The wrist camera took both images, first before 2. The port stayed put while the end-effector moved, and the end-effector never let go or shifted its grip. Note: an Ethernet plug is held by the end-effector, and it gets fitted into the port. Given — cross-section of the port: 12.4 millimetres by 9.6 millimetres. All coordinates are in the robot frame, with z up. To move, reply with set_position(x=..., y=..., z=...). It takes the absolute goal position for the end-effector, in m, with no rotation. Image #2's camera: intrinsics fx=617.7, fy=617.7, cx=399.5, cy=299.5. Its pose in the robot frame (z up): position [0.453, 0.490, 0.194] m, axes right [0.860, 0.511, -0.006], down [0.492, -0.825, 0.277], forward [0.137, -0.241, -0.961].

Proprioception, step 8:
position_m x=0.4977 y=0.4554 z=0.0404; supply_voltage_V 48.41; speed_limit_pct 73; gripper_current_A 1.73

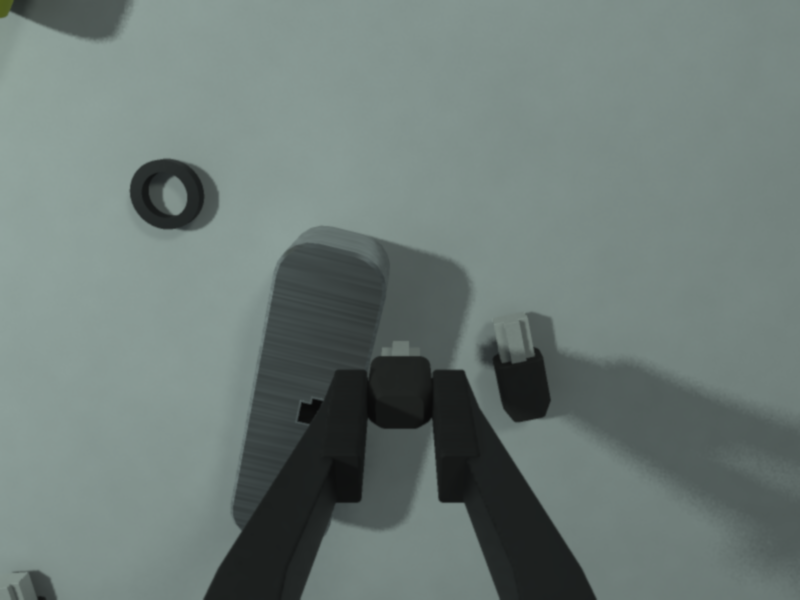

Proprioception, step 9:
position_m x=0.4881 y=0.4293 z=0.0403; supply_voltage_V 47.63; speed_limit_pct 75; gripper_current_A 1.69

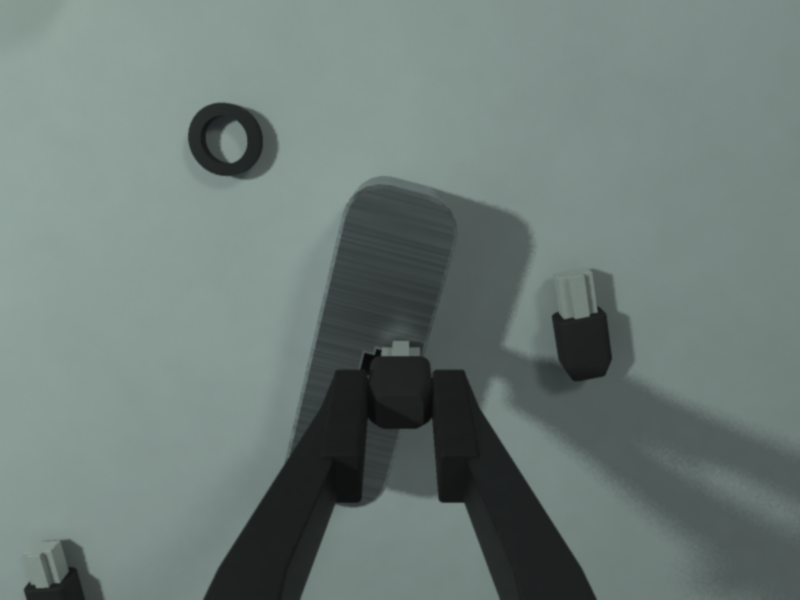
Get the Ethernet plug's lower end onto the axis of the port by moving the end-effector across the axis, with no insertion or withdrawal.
set_position(x=0.4848, y=0.4222, z=0.0403)
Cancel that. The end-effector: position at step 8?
x=0.4977 y=0.4554 z=0.0404
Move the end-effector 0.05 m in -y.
set_position(x=0.4881, y=0.3793, z=0.0403)
